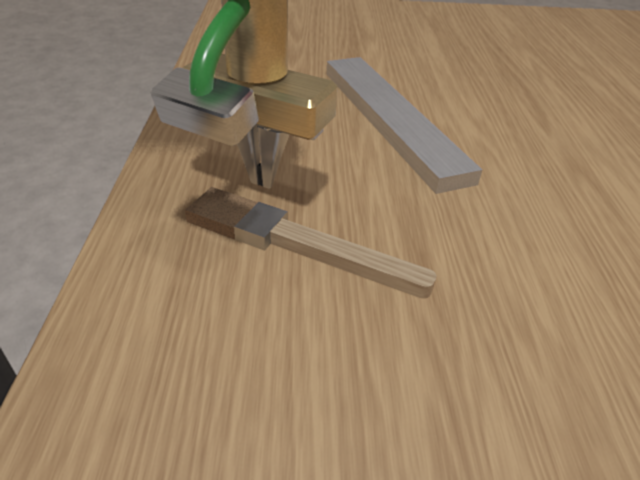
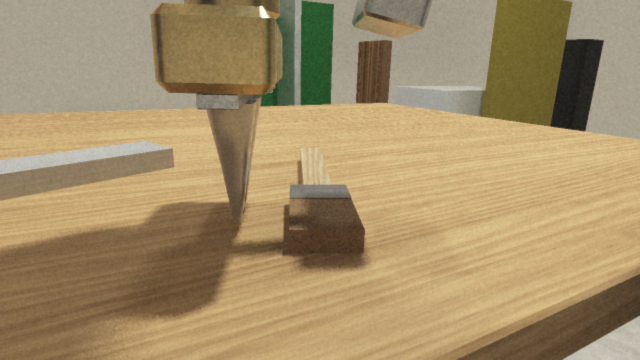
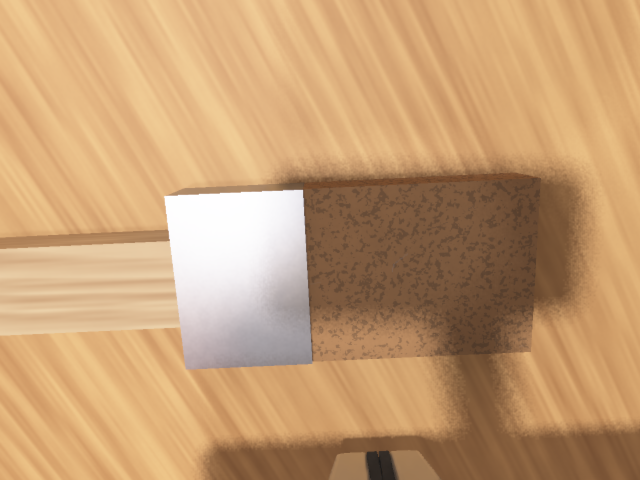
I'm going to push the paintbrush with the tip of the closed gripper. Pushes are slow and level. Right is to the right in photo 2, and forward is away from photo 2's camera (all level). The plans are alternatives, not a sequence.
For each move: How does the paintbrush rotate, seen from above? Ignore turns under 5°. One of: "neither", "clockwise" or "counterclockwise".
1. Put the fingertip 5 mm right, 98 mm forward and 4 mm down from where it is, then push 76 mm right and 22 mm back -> clockwise
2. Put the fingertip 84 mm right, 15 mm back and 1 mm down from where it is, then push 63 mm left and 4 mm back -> clockwise
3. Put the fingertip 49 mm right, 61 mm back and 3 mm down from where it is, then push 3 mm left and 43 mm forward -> neither
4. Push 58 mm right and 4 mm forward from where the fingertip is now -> counterclockwise
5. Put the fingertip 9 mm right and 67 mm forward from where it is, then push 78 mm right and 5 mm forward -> clockwise
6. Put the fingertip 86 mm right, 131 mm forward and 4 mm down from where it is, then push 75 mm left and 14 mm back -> counterclockwise
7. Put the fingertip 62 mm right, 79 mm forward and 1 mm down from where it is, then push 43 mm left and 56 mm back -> neither
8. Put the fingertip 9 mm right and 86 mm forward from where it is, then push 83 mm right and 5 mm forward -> clockwise
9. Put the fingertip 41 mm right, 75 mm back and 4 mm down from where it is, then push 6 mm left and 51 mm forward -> neither
